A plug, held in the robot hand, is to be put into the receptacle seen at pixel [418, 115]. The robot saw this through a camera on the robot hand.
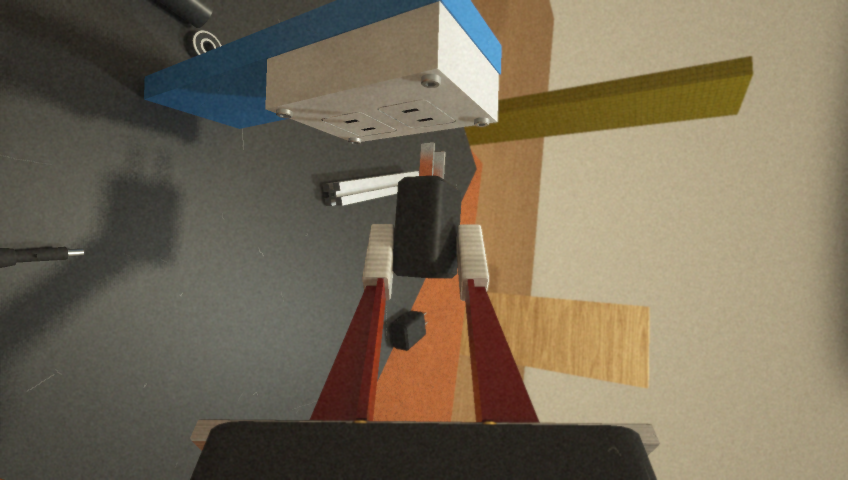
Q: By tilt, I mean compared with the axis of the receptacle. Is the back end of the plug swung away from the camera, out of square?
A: No
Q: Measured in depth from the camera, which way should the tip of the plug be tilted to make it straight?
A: Toward the camera
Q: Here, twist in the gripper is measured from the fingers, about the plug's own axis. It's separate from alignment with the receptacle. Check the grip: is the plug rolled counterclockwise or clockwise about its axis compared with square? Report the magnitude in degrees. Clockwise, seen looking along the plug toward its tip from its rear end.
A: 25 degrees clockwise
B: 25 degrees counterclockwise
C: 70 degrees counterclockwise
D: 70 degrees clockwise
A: B
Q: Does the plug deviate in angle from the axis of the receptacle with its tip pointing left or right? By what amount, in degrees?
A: right, 2 degrees
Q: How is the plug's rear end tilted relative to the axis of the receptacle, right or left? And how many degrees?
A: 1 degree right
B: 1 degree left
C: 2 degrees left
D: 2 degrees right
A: C
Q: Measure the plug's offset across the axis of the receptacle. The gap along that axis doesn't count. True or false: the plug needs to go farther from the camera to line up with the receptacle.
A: False
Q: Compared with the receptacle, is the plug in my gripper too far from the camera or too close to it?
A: It's too far from the camera.
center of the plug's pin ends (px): (433, 147)
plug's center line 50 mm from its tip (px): (427, 253)
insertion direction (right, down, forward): [0.03, -1.00, 0.02]
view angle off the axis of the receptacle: 71 degrees
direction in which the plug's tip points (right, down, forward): [0.06, -1.00, 0.07]
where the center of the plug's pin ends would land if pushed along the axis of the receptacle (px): (434, 124)
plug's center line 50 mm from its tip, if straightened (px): (430, 253)
